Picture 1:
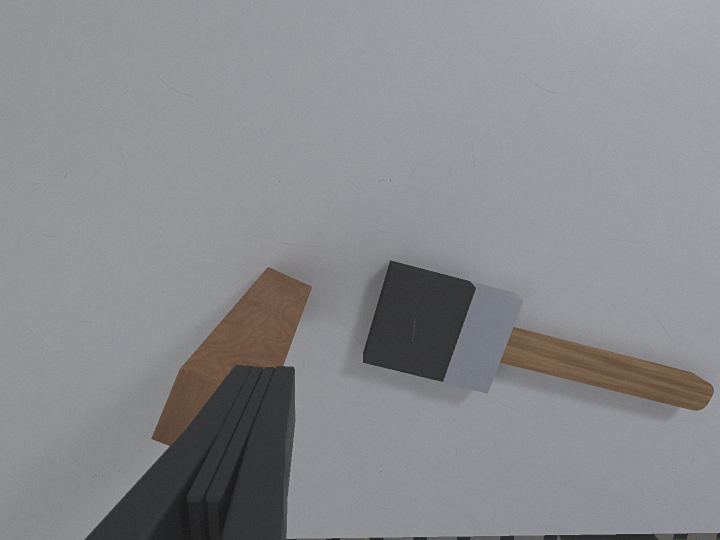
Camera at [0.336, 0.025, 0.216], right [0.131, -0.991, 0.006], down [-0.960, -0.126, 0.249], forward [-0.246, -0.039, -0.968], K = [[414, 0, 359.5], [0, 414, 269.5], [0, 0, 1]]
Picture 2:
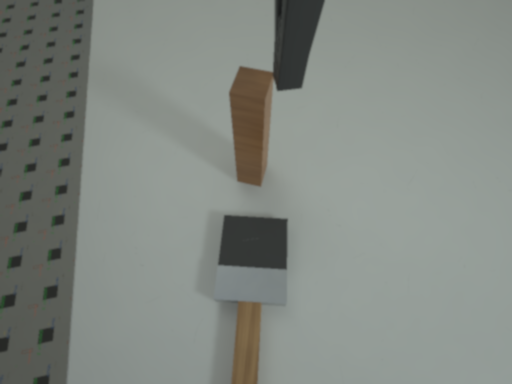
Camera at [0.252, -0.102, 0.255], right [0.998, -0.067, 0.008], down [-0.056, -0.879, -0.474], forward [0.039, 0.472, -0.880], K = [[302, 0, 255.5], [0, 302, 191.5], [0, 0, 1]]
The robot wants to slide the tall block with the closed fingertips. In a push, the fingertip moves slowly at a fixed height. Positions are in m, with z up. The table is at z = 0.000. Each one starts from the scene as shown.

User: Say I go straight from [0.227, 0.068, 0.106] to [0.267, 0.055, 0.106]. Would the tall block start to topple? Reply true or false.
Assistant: true

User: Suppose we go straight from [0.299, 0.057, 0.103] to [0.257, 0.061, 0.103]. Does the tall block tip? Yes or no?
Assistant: Yes
